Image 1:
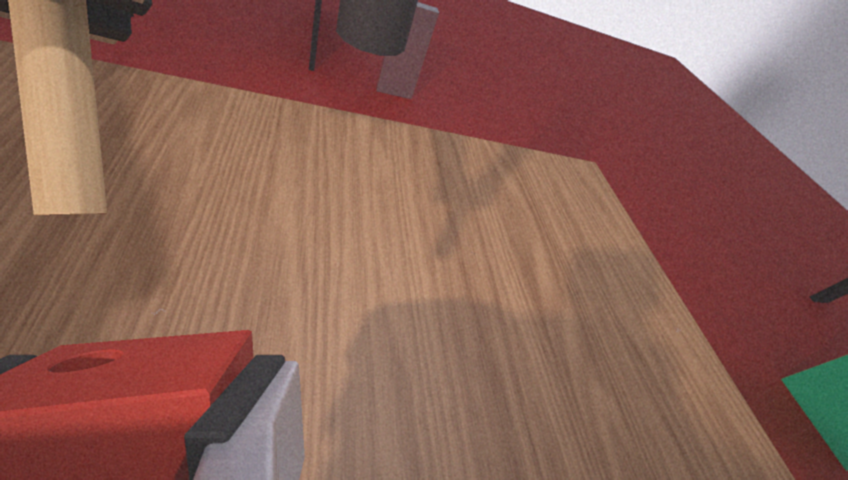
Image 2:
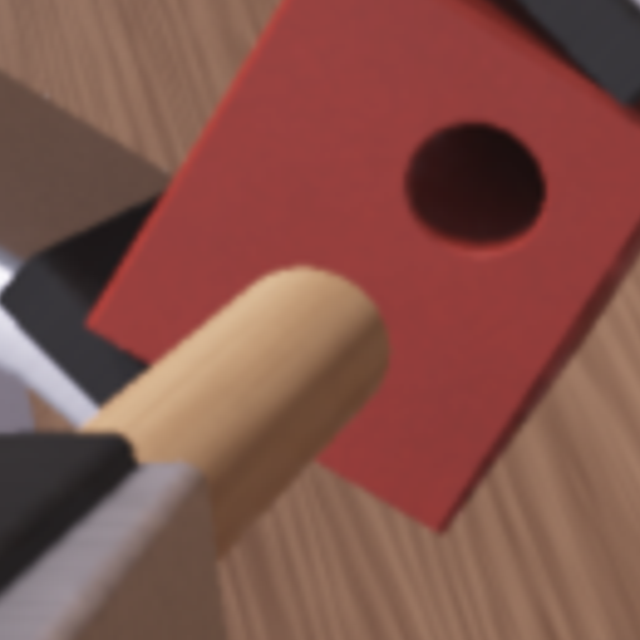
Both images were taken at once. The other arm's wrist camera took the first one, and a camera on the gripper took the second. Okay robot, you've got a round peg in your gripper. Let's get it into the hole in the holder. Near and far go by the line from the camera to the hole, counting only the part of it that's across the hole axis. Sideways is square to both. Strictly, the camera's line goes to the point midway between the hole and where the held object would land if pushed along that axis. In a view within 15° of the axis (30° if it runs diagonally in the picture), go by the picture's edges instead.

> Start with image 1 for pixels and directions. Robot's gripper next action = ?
It's lined up and straight, so guide it straight in.
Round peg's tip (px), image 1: (72, 214)
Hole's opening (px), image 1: (87, 360)
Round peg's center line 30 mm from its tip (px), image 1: (51, 26)
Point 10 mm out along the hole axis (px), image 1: (81, 303)
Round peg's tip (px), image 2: (308, 345)
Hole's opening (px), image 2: (476, 189)
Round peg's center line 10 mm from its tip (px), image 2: (220, 429)
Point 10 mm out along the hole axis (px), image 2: (419, 243)
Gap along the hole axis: 25.3 mm
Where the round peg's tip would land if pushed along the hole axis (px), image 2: (474, 189)
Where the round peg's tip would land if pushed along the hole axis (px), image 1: (87, 360)
